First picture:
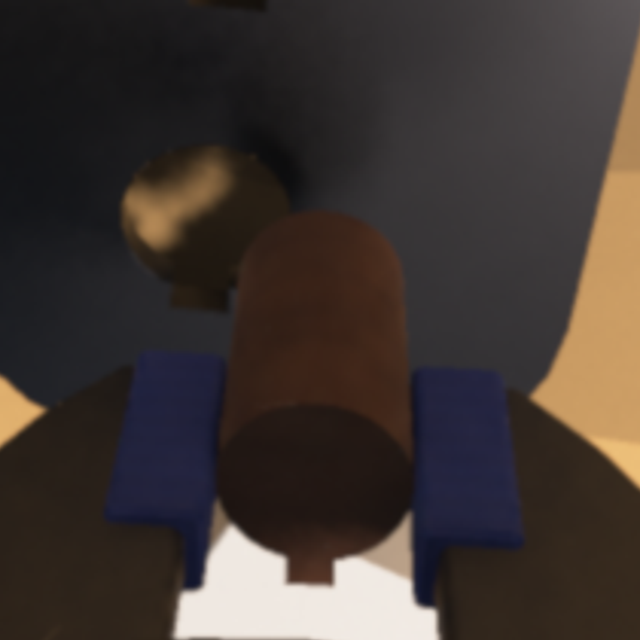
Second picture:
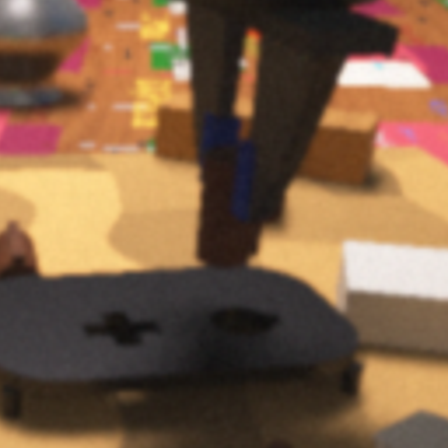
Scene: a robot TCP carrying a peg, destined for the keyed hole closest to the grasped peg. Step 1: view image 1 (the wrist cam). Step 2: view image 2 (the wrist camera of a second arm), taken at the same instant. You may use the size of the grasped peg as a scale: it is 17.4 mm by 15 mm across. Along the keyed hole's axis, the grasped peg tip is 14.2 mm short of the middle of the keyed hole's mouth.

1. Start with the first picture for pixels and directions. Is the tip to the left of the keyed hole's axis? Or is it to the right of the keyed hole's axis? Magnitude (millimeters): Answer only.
11.1 mm right
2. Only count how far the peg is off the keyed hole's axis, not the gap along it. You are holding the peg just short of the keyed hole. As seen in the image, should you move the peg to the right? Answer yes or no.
No
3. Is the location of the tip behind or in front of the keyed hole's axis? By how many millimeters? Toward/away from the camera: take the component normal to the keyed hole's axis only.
2.5 mm in front
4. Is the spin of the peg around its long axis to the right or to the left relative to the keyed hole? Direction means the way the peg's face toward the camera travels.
Left
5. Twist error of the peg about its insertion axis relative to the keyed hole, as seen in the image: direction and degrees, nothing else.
counterclockwise 4°
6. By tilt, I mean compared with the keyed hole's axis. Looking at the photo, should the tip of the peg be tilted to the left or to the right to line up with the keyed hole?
To the left.
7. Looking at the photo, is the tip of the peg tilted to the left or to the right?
To the right.
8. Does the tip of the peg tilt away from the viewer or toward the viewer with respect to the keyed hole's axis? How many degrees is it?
2 deg away
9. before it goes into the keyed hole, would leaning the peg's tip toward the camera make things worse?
no
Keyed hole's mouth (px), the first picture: (206,221)
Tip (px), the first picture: (320,282)
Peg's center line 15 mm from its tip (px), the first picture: (317,376)
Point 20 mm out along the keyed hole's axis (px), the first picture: (195,336)
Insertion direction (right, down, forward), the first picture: [0.06, -0.49, 0.87]
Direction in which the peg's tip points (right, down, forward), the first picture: [0.09, -0.46, 0.88]
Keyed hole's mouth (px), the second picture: (242,320)
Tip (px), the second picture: (222,257)
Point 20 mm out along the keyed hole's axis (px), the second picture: (250,251)
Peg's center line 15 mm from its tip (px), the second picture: (227,205)
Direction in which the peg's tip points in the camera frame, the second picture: [0.02, 0.86, 0.50]
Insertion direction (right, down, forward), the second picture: [0.00, 0.88, 0.47]
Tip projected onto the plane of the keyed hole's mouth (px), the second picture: (217,304)
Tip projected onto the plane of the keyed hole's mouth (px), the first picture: (318,204)
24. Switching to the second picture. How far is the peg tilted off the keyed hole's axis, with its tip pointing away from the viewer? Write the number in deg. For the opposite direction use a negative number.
+2
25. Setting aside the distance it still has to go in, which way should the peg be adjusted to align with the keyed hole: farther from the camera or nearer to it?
Nearer
